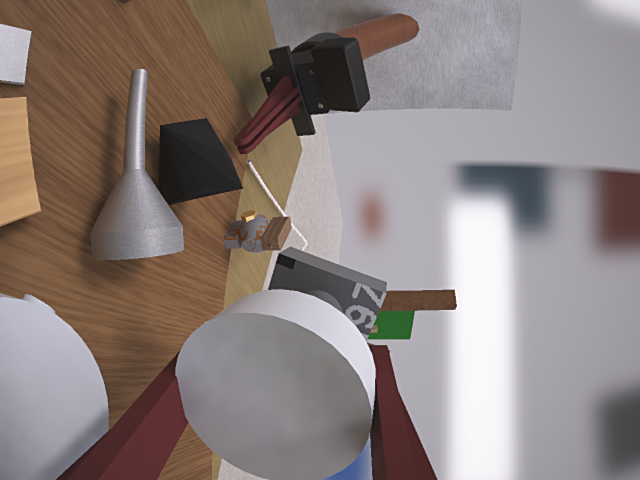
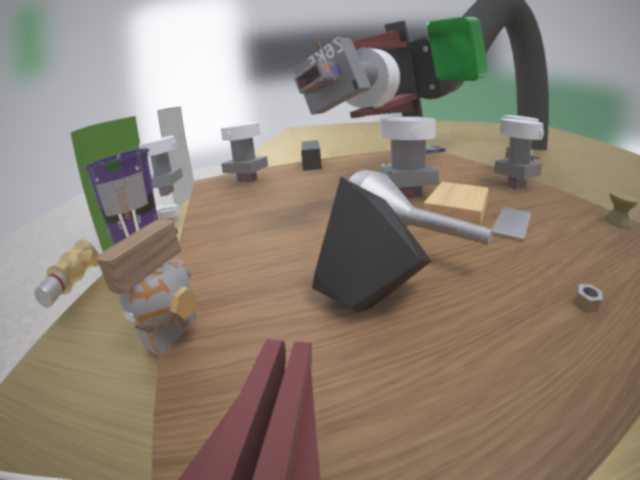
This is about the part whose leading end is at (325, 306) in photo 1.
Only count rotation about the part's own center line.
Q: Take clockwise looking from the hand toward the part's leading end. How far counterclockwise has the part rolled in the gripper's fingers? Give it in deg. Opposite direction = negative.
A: -17
